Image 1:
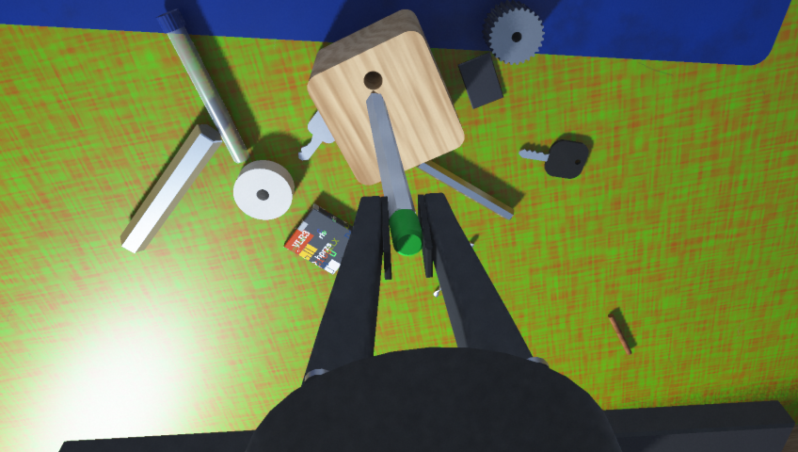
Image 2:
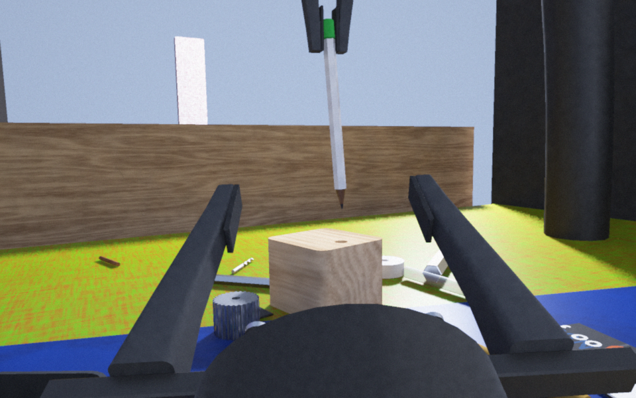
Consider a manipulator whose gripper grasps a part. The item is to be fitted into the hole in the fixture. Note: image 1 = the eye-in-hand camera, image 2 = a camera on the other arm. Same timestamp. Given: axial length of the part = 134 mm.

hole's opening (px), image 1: (373, 80)
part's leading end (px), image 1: (373, 91)
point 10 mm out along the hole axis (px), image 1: (373, 86)
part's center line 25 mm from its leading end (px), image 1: (377, 109)
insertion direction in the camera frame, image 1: [-0.04, -0.52, 0.85]
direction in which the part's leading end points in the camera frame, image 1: [-0.11, -0.52, 0.85]
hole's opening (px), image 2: (341, 241)
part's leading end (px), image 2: (342, 208)
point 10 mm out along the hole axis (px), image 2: (340, 228)
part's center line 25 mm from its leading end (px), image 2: (339, 175)
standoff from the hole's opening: 25.3 mm
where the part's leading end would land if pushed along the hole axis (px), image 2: (342, 242)
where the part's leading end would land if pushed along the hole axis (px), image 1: (372, 75)
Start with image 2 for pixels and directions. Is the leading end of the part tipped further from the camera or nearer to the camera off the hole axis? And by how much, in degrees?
1 deg further
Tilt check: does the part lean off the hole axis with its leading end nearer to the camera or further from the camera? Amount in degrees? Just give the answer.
1 deg further
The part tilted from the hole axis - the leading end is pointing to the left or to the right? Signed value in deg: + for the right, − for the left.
4
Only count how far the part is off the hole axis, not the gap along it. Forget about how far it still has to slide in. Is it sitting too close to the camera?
Yes
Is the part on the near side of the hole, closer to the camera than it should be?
Yes
